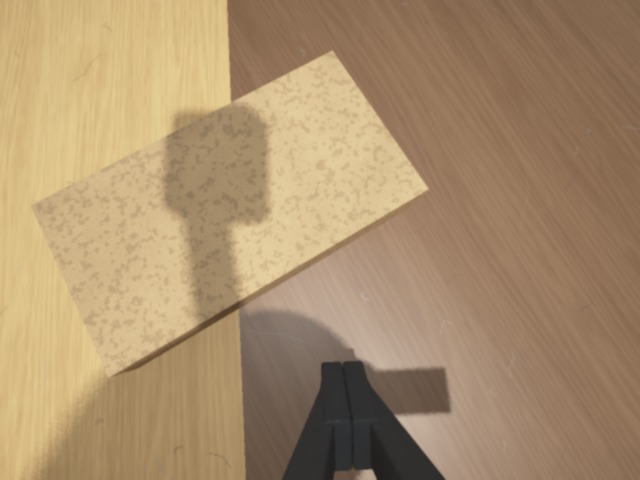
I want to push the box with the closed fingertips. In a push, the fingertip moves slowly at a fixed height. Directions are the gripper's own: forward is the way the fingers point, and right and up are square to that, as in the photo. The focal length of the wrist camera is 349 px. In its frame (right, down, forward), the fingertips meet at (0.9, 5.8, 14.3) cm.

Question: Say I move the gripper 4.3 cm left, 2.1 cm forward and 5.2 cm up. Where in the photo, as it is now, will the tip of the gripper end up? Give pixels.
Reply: (238, 250)

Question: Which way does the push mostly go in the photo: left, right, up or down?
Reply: up

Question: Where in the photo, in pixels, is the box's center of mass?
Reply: (237, 205)

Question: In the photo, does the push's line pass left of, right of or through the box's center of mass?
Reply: Left of it

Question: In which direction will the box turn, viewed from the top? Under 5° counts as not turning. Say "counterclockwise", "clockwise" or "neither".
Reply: clockwise
